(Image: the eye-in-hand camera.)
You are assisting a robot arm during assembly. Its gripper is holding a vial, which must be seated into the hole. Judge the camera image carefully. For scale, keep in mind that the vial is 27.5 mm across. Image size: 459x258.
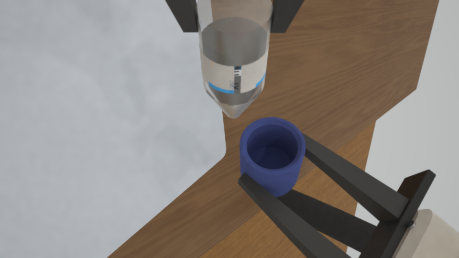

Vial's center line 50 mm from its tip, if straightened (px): (229, 42)
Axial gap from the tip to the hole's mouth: 24.0 mm
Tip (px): (233, 113)
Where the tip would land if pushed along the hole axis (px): (234, 136)
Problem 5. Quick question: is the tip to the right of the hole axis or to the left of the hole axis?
Left
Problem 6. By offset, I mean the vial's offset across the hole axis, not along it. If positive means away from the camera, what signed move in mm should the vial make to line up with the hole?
-3.9 mm
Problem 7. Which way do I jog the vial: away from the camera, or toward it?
toward
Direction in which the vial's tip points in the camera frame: [0.00, 0.55, 0.83]
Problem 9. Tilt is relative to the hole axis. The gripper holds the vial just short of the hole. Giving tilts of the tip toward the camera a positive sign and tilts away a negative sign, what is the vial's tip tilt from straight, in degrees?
+3°
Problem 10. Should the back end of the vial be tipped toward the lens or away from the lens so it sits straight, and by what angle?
Toward the lens, 3°
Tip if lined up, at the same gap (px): (275, 120)
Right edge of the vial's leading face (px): (240, 113)
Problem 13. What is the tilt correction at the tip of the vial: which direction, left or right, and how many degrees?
Right, 2°
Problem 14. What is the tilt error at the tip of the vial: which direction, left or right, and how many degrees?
Left, 2°
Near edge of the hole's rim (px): (272, 167)
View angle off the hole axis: 29°
